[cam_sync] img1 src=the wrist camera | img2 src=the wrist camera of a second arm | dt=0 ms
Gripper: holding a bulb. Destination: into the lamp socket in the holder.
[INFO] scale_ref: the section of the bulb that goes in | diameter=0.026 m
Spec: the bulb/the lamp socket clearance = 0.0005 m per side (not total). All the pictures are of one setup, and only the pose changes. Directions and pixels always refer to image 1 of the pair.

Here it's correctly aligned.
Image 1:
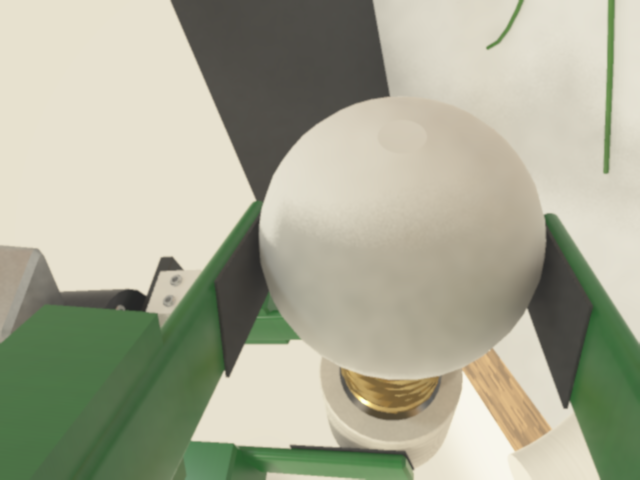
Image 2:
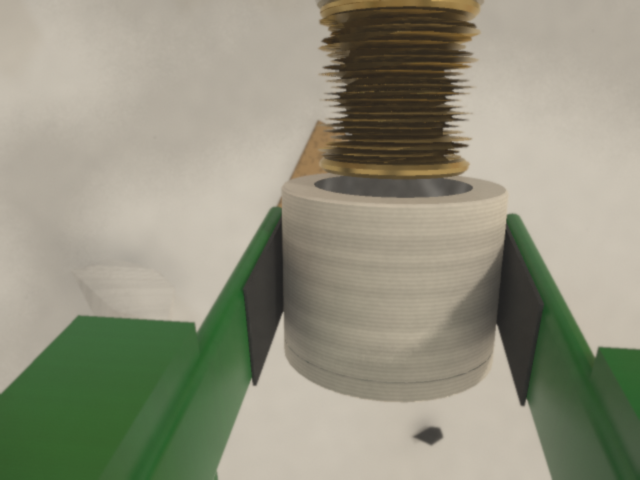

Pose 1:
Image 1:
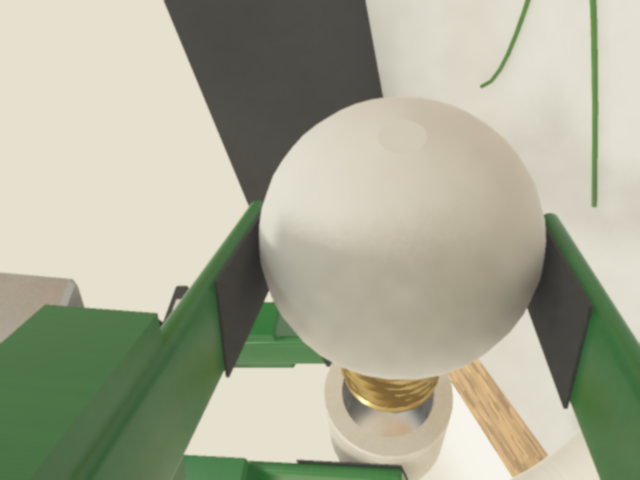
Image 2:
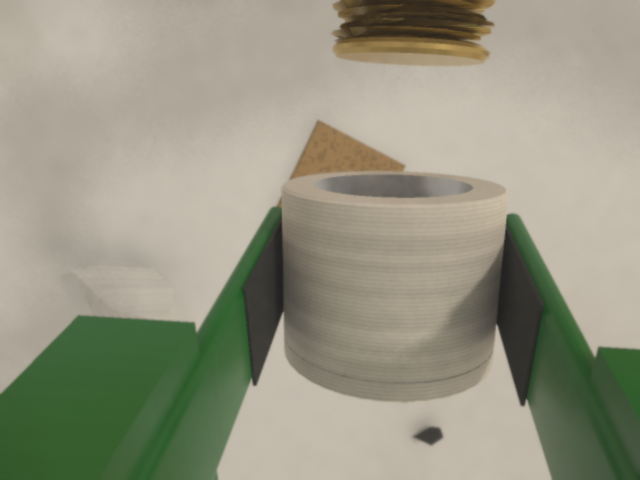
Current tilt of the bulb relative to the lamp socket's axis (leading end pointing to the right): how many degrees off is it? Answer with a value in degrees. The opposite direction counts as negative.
0.0
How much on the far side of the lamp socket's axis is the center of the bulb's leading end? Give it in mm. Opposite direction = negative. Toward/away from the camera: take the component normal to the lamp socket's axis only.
-1.9
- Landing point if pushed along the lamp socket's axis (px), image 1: [388, 397]
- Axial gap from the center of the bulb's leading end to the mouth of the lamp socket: 20.3 mm
